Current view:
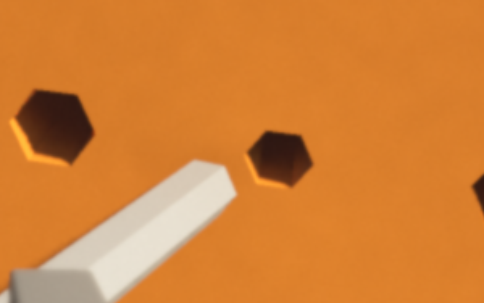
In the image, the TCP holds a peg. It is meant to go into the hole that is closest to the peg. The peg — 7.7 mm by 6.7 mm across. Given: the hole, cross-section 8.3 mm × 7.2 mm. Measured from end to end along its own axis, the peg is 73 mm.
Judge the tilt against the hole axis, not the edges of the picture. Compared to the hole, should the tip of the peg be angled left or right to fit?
Left.
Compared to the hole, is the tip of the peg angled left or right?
Right.
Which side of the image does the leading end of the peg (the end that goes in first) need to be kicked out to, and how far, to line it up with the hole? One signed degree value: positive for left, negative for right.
16°
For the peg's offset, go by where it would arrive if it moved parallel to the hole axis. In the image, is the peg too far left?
Yes
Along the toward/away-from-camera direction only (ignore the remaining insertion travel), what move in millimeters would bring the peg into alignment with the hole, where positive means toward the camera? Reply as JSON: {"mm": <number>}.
{"mm": 4.6}
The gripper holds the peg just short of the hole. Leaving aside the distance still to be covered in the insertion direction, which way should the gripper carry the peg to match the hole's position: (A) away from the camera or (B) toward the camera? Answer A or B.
B
